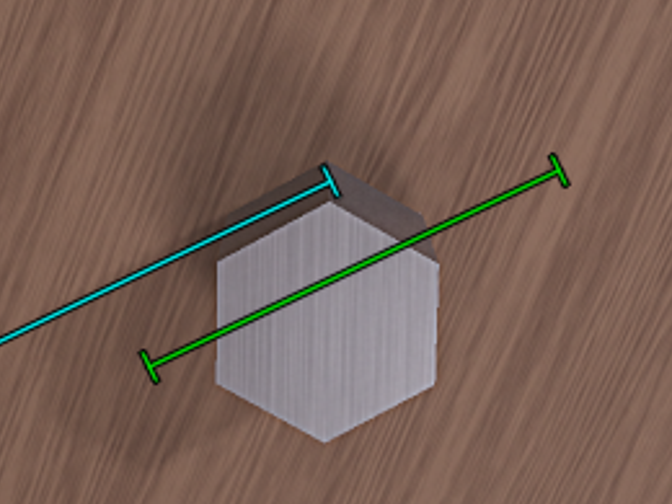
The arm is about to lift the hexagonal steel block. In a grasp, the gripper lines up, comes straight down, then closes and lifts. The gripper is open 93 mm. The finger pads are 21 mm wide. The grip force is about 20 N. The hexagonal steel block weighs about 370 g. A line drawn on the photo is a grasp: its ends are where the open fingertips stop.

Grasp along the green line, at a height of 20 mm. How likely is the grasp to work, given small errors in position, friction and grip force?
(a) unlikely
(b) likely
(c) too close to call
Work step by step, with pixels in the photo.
Open fingertips: (149, 366) and (559, 170)
Way in: clear.
The fingers overlap it by 8 mm from their tips.
Width at the pads: 49 mm
Once gripped, the pads press on it head-on.
Weight: about 370 g
Center of mass: (325, 295), 4 mm horizontally from the middle of where it's gripped
The pads can hold that.
Answer: b
